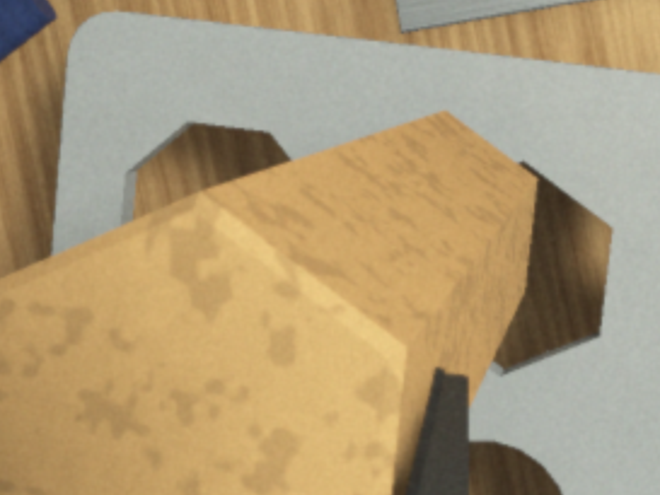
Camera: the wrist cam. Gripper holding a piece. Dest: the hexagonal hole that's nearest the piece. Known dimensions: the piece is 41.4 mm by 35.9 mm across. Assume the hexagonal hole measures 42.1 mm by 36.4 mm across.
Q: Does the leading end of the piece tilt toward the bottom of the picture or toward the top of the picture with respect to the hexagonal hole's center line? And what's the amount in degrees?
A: 0 degrees
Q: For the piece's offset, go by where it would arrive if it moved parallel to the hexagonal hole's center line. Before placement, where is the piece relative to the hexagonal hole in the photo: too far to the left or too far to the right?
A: It's too far to the left.
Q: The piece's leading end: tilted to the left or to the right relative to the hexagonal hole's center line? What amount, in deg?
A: 3 degrees left
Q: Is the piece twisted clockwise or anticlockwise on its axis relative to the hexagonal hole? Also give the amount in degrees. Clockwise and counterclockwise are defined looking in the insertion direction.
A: 0 degrees
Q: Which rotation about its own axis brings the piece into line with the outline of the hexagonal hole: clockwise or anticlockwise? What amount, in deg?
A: 0 degrees
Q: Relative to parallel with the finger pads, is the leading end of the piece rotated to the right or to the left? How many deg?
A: 5 degrees right
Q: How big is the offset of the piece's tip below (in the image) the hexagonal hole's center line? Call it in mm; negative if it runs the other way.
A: -10.6
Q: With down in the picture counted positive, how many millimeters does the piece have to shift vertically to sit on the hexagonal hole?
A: 10.6 mm
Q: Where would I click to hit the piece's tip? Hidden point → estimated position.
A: (434, 221)
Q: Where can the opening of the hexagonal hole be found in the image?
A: (511, 269)
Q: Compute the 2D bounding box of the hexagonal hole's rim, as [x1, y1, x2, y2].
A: [414, 165, 611, 371]
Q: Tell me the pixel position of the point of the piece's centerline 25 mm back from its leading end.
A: (407, 244)
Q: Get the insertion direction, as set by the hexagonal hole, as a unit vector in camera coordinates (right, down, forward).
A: [0.13, -0.07, 0.99]
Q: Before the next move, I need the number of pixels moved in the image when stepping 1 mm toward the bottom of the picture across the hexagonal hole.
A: 5.2
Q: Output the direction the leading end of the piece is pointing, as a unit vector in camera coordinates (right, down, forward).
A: [0.08, -0.06, 0.99]
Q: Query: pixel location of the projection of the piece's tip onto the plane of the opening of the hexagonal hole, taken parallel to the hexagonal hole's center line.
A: (446, 213)
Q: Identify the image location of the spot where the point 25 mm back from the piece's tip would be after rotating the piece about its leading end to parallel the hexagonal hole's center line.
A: (400, 245)
